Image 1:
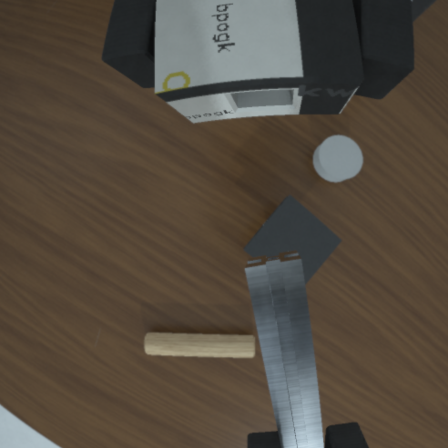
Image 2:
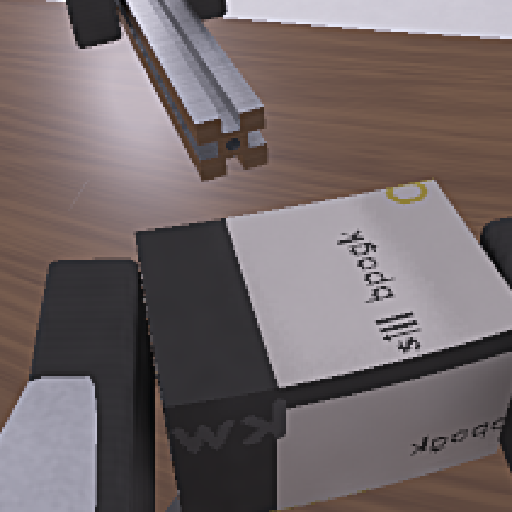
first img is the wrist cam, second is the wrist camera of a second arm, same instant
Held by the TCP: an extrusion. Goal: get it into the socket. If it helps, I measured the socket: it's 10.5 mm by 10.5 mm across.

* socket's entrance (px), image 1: (263, 101)
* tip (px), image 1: (272, 258)
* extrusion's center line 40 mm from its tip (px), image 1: (299, 422)
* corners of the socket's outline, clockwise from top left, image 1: (229, 94), (294, 90), (292, 108), (238, 111)
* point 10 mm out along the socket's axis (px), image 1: (266, 153)
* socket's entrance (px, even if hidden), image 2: (285, 270)
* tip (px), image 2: (233, 144)
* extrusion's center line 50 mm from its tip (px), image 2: (148, 7)
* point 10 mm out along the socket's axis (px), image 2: (264, 215)
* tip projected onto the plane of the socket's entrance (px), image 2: (285, 285)
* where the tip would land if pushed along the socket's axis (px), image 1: (264, 105)
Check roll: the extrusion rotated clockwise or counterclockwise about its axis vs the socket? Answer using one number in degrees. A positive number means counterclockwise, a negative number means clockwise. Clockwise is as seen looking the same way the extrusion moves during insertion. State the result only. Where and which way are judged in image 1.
-2
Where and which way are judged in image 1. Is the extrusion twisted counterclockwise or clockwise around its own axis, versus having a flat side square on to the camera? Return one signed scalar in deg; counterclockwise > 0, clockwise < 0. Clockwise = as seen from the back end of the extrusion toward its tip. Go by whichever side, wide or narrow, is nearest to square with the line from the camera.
+1
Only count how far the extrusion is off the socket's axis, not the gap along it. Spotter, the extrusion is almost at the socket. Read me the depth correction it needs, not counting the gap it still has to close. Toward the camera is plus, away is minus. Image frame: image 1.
+2.3 mm
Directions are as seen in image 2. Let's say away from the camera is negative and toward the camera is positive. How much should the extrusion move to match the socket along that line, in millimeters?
+2.3 mm
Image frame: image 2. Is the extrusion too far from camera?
Yes
